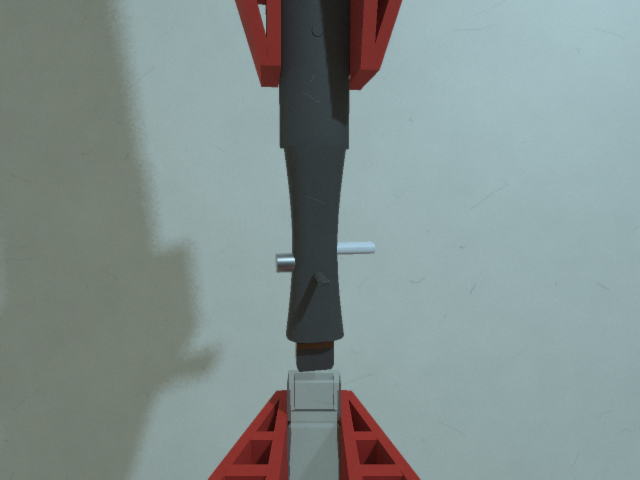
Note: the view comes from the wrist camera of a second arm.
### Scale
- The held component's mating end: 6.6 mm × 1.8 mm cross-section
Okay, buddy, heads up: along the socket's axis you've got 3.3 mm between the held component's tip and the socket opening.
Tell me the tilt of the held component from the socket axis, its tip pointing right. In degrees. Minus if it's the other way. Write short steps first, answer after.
Tip at (314, 368)
50 mm back along its center line: (314, 76)
If it were straight, that would be at (314, 76)
The difference has a component of 0.0 px left
At about 6.19 px/mm, that's 0.0 / 6.19 = 0.0 mm
Its tail end leans asin(0.0 / 50) = 0° that way
=> 0
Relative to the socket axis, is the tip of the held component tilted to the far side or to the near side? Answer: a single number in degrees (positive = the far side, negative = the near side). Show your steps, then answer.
Tip at (314, 368)
50 mm back along its center line: (314, 76)
If it were straight, that would be at (314, 76)
The difference has a component of 0.0 px to the far side
At about 1.87 px/mm, that's 0.0 / 1.87 = 0.0 mm
Its tail end leans asin(0.0 / 50) = 0° that way
=> 0
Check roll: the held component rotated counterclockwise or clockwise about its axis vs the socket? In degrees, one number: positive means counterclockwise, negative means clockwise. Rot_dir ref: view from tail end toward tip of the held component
10
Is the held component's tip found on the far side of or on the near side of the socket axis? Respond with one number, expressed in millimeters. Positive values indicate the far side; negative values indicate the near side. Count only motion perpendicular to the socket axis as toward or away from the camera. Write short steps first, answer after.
Tip at (314, 368), socket at (314, 376)
Gap along the axis ≈ 3.3 mm
Pushed straight in, it lands at (314, 386)
Its miss has a component of 9.9 px to the near side
Scale that way ≈ 2.76 px/mm
Offset = 9.9 / 2.76 = 3.6 mm
=> -3.6
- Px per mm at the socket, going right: 5.3
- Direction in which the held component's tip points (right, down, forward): [0.00, 0.99, 0.13]
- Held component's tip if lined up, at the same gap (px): (314, 359)
